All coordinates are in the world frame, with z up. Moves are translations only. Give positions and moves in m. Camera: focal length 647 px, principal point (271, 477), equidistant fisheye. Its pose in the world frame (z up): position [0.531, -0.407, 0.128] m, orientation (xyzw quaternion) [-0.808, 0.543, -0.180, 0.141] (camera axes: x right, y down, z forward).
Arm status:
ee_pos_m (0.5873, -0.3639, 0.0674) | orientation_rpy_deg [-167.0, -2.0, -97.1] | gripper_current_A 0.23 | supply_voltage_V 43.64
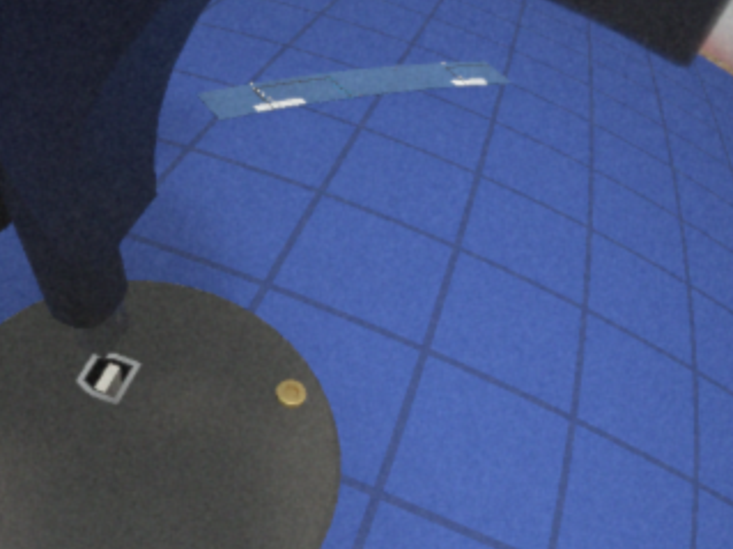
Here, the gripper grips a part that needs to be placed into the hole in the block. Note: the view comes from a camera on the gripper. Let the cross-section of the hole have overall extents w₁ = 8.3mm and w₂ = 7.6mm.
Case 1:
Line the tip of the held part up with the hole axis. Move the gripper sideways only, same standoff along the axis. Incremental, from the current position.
(0.0001, 0.0000, 0.0000)
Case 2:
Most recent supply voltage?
43.64 V
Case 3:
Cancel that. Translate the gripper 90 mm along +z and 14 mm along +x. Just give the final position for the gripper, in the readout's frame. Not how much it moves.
(0.6013, -0.3639, 0.1574)
